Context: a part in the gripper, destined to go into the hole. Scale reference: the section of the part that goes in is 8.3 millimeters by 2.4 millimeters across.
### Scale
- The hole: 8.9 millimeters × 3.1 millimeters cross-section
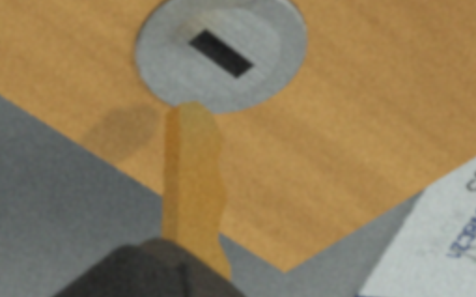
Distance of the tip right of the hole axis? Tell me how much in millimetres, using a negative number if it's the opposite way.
-3.8
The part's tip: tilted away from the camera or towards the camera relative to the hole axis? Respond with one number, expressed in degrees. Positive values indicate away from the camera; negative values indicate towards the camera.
4
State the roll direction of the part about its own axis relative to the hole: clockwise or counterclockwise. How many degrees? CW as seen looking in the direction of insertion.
1° clockwise
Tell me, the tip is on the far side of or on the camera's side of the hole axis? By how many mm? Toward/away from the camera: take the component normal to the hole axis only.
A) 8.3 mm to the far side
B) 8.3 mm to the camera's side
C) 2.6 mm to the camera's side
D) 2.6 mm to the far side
D
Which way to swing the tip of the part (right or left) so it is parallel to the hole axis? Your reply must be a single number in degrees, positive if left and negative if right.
4
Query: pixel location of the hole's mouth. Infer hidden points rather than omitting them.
(221, 54)
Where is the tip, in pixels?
(196, 111)
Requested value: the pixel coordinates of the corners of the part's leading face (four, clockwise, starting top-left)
(182, 111), (197, 100), (211, 111), (196, 122)
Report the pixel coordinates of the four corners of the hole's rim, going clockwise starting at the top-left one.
(186, 43), (205, 27), (255, 64), (236, 79)
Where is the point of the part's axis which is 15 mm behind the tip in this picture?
(196, 197)
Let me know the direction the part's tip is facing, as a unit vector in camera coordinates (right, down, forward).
[0.10, -0.72, 0.68]
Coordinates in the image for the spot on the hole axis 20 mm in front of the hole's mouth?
(237, 172)
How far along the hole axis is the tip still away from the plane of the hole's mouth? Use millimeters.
6.7 mm
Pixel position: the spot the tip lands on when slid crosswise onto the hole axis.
(226, 91)
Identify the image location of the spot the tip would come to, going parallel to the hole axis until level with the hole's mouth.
(192, 74)
